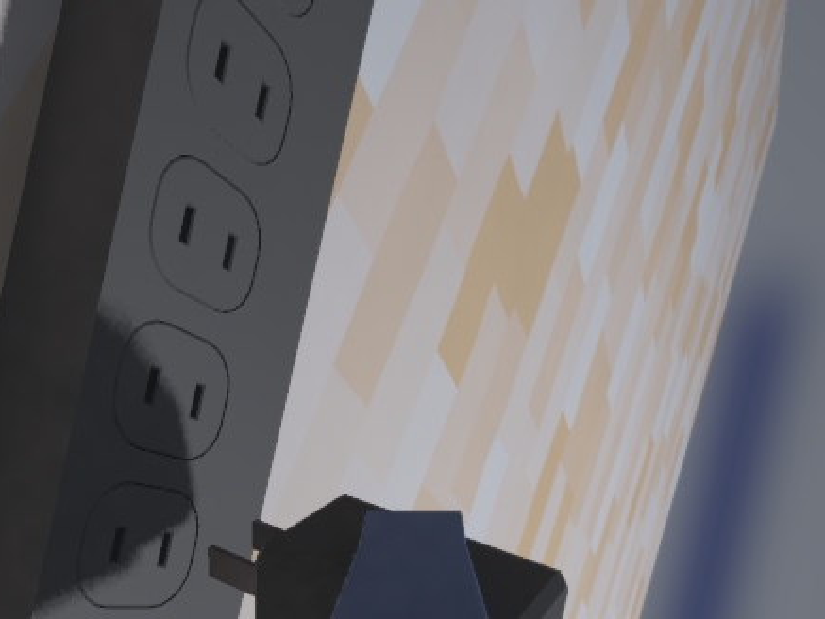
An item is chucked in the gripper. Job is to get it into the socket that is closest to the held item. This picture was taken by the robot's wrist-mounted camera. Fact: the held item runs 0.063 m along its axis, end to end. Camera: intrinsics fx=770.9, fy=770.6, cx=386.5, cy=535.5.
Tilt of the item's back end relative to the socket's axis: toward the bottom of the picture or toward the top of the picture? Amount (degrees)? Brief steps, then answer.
Tip at [232, 546]
20 mm back along its center line: [316, 581]
If it were straight, that would be at [317, 569]
The difference has a component of 11.9 px toward the bottom of the picture
At about 5.47 px/mm, that's 11.9 / 5.47 = 2.2 mm
Its back end leans asin(2.2 / 20) = 6° that way, so its tip points toward the top of the picture
Final answer: 6° down

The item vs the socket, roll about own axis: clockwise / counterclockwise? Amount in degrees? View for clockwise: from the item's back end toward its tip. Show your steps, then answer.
Across its tip, its midline runs from [231, 532] to [232, 560]
Matched to the socket, that would run from [237, 531] to [227, 561]
So it's rolled about 29° counterclockwise
Final answer: 29° counterclockwise

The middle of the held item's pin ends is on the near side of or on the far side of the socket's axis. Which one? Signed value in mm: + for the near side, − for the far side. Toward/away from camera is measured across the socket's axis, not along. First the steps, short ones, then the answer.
Tip at [232, 546], socket at [142, 547]
Gap along the axis ≈ 16.3 mm
Pushed straight in, it lands at [169, 529]
Its miss has a component of 20.6 px to the far side
Scale that way ≈ 3.52 px/mm
Offset = 20.6 / 3.52 = 5.9 mm
Final answer: -5.9

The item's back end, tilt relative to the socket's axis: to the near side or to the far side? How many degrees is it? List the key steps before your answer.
If it were straight, the item would be seen about 53° from end-on
It's seen about 55° from end-on
Its back end leans 55 - 53 = 2° to the far side, so its tip points to the near side
Final answer: 2° to the far side

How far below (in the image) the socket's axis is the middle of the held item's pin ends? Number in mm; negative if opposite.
-5.0

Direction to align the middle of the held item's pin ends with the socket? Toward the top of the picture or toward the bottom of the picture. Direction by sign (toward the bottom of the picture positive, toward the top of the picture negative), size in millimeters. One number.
5.0
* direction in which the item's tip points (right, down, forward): [-0.85, -0.32, 0.42]
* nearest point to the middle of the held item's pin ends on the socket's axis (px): [206, 566]
